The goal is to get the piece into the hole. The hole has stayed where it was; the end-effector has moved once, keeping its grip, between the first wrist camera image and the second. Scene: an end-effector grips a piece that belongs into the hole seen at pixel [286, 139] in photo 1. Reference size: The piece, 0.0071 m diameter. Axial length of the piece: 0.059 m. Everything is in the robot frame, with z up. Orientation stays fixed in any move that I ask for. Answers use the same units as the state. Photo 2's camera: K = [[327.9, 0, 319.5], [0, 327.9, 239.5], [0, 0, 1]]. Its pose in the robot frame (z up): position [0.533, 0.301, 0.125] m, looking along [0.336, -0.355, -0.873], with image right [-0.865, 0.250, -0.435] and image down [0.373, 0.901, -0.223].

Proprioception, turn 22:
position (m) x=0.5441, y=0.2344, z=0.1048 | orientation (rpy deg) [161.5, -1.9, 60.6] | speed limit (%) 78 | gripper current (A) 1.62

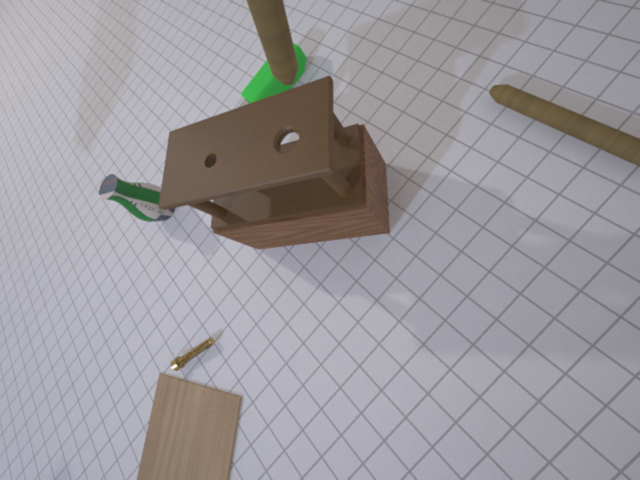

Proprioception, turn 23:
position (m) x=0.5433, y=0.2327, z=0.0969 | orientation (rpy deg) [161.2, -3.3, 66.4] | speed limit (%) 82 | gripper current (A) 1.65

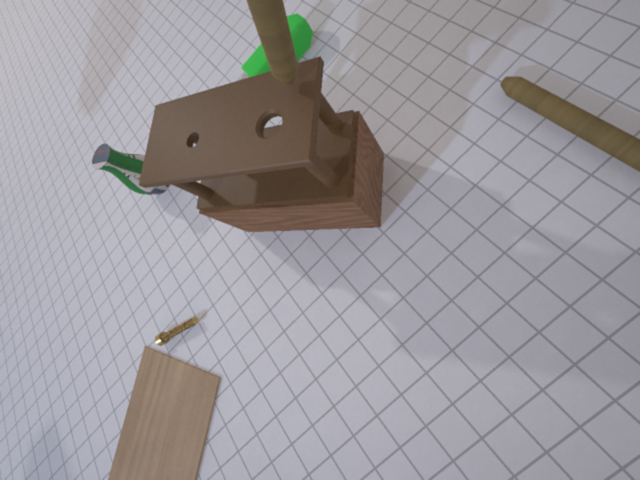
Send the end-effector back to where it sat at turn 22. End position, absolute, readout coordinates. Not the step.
x=0.5441, y=0.2344, z=0.1048
